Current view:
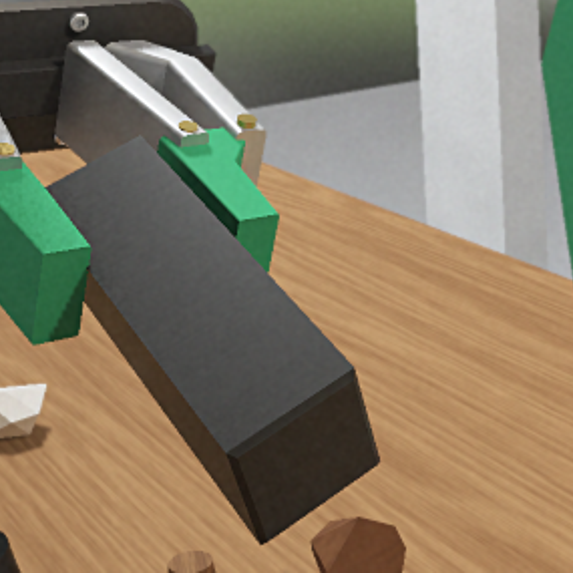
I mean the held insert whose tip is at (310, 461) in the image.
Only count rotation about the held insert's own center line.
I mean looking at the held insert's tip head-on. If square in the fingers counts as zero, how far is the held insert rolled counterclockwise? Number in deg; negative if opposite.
25

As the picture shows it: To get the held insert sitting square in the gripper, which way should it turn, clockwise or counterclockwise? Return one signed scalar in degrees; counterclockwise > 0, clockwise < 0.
-25

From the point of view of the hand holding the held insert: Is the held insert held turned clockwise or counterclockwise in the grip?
Clockwise
